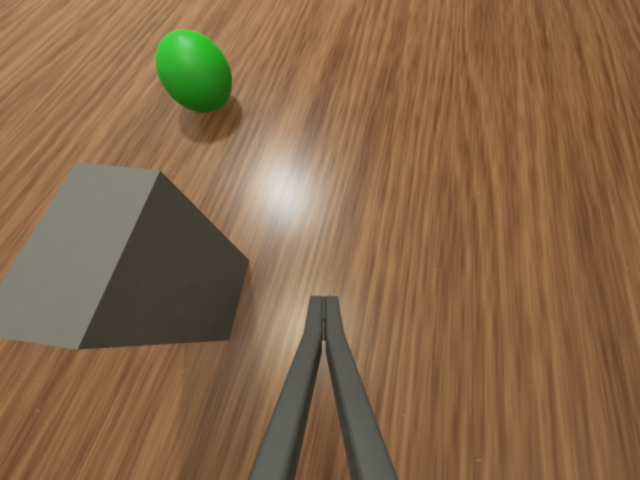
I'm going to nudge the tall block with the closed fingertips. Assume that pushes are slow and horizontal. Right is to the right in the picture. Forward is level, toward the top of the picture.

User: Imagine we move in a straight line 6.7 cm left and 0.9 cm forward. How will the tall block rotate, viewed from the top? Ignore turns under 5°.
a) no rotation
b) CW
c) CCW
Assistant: a

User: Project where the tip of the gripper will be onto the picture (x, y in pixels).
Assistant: (220, 292)

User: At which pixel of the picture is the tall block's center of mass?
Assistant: (176, 279)

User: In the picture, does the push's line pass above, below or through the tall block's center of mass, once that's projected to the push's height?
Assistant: Through it

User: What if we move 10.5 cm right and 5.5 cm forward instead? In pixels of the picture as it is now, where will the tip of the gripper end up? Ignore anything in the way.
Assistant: (470, 226)
